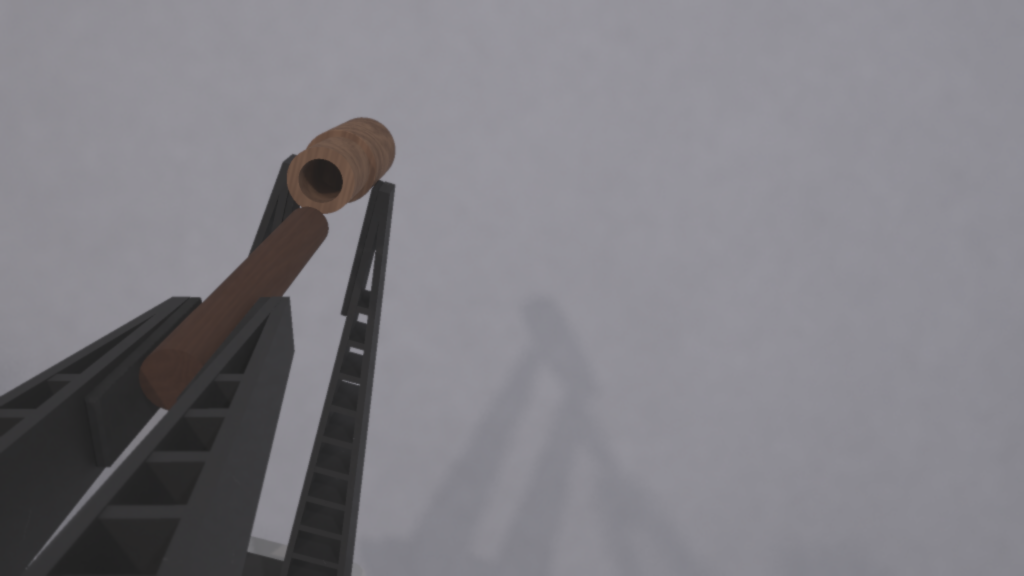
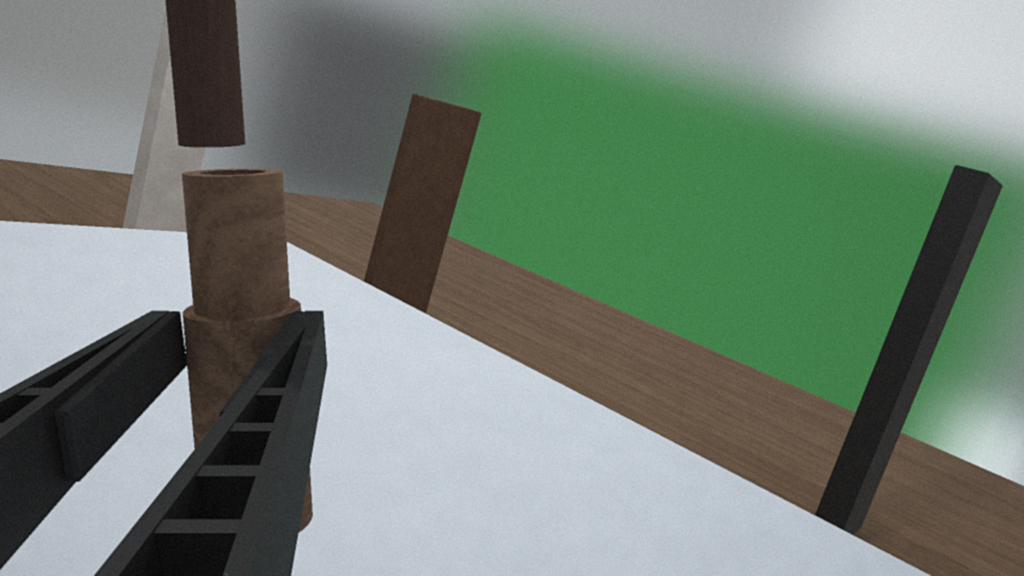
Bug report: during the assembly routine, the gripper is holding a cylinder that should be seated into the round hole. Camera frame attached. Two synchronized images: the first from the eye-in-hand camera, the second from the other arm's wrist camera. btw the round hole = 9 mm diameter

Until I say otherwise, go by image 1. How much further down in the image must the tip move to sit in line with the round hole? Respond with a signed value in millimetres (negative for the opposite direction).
-8.6

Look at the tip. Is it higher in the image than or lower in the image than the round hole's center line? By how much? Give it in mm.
8.6 mm lower

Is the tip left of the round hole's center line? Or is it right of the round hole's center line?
Left

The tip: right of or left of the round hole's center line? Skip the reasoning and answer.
Left

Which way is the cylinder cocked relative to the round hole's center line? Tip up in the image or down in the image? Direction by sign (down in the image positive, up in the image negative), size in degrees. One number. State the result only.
-3

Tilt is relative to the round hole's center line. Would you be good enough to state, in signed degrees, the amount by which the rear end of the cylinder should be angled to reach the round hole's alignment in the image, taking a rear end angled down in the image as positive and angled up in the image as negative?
-3°

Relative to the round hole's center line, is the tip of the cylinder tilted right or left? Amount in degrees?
0 deg

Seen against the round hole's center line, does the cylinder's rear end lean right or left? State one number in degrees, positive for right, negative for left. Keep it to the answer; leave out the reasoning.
0

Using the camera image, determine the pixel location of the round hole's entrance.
[320, 180]

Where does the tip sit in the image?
[308, 226]

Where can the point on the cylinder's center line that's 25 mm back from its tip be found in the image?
[275, 264]

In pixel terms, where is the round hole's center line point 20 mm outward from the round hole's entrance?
[297, 198]

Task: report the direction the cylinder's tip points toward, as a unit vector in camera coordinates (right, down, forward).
[-0.01, -0.33, 0.95]

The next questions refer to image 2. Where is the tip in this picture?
[212, 144]

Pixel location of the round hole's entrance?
[233, 172]

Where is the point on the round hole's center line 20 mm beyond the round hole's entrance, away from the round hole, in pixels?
[222, 25]

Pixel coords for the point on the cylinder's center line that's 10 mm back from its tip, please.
[206, 65]

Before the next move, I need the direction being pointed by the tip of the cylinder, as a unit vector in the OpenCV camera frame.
[-0.01, 0.96, 0.26]

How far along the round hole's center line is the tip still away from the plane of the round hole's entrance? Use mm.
4.4 mm

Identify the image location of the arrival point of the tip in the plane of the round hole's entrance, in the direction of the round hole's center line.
[214, 177]

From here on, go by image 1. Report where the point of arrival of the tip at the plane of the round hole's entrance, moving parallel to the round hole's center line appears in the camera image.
[312, 222]
